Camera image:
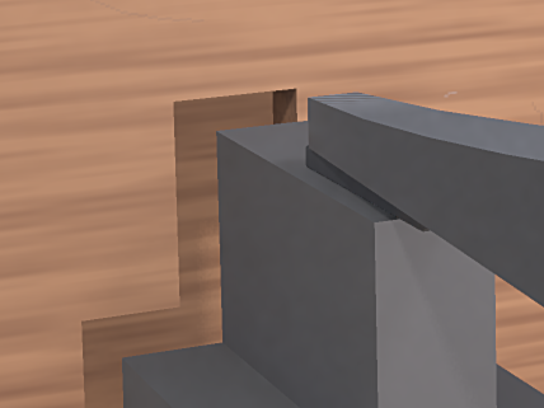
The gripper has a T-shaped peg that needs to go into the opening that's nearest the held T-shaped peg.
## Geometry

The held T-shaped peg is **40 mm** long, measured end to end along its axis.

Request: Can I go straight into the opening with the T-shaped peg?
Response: Yes. It's lined up and straight, so guide it straight in.

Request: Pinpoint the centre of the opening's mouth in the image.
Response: (240, 258)

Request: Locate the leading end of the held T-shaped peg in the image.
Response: (272, 281)

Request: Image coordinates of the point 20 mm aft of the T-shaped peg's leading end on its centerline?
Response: (348, 336)

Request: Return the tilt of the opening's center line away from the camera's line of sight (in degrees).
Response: 26

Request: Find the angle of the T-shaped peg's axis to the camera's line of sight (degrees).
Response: 27

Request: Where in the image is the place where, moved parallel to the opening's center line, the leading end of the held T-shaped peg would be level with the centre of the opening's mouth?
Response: (244, 261)

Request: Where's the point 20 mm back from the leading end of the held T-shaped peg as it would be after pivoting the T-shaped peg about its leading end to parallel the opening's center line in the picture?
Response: (348, 336)
